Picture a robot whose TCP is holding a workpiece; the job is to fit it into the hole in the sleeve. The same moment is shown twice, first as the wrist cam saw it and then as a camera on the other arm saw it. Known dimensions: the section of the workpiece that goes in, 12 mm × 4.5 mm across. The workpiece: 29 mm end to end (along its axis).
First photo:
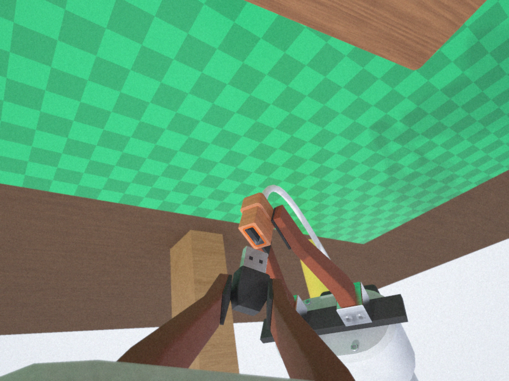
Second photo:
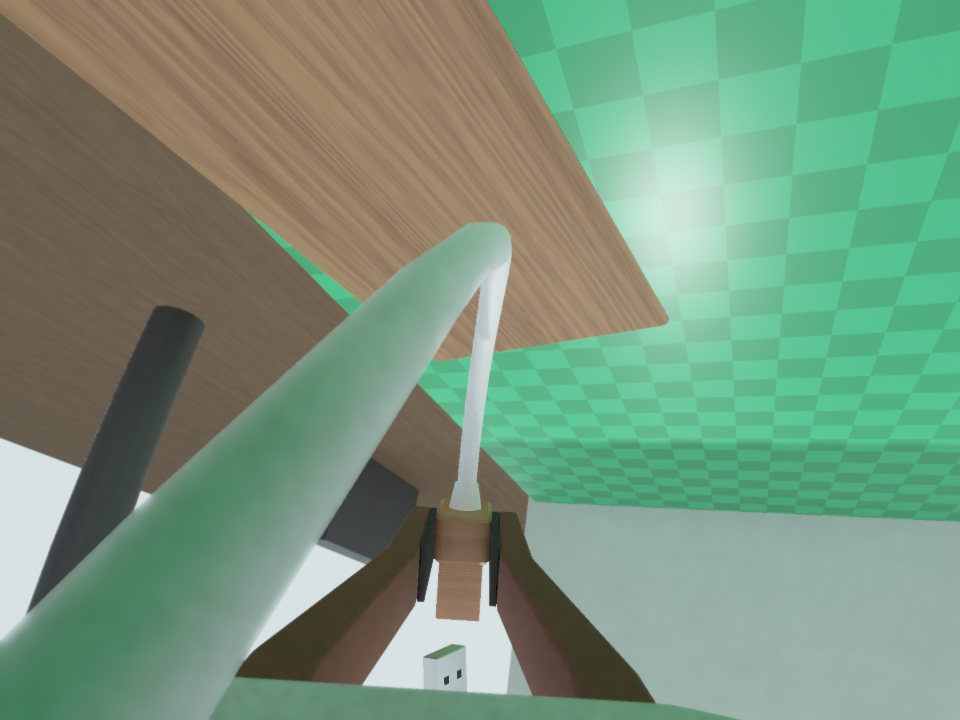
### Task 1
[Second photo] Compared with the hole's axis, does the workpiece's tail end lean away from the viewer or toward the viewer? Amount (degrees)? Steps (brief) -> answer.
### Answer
Tip at (444, 650)
10 mm back along its center line: (446, 695)
If it were straight, that would be at (442, 691)
The difference has a component of 4.0 px toward the viewer
At about 2.24 px/mm, that's 4.0 / 2.24 = 1.8 mm
Its tail end leans asin(1.8 / 10) = 10° that way, so its tip points away from the viewer
Answer: toward, 10°
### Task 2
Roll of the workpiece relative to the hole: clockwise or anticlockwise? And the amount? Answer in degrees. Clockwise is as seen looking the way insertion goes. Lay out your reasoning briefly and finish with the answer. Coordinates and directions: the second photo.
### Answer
Across its tip, its midline runs from (437, 649) to (452, 651)
Matched to the hole, that would run from (435, 651) to (454, 650)
So it's rolled about 33° anticlockwise
Answer: anticlockwise, 33°
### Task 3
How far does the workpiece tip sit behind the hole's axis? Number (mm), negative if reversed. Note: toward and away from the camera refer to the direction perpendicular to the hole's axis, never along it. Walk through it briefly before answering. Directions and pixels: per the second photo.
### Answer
The second photo: tip at (444, 650), hole at (458, 604)
The first photo: tip at (255, 251), hole at (254, 236)
Let g be the gap along the axis, d the offset away from the second photo's camera, and s the offset to the right in the second photo
s ≈ -2.7 mm
In the second photo it looks 10.5 mm out along the axis: 0.93 g - 0.37 d = 10.5
In the first photo it looks 2.0 mm across the axis (right is positive): -0.6 d - 0.8 s = 2.0
Solving: g = 11.4 mm, d = 0.3 mm
Answer: 0.3
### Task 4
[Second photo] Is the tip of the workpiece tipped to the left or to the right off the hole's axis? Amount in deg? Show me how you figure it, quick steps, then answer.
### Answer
Tip at (444, 650)
10 mm back along its center line: (446, 695)
If it were straight, that would be at (442, 691)
The difference has a component of 4.0 px to the right
At about 4.11 px/mm, that's 4.0 / 4.11 = 1.0 mm
Its tail end leans asin(1.0 / 10) = 6° that way, so its tip points to the left
Answer: left, 6°
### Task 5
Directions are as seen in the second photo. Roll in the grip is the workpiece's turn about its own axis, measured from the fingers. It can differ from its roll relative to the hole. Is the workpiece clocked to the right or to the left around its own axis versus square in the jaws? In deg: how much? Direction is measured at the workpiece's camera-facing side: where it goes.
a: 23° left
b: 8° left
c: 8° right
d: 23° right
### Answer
d
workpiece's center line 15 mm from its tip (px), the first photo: (251, 279)
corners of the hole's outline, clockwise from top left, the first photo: (244, 229), (252, 226), (264, 243), (256, 245)
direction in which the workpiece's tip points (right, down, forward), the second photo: [-0.04, -0.98, 0.20]
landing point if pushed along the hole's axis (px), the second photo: (447, 604)
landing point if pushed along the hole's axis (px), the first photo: (258, 234)
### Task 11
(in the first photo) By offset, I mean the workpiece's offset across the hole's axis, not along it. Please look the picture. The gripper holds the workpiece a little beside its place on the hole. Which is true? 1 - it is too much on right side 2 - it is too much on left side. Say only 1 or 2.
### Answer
1
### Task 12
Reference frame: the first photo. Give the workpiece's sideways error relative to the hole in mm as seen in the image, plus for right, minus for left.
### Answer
+2.0 mm
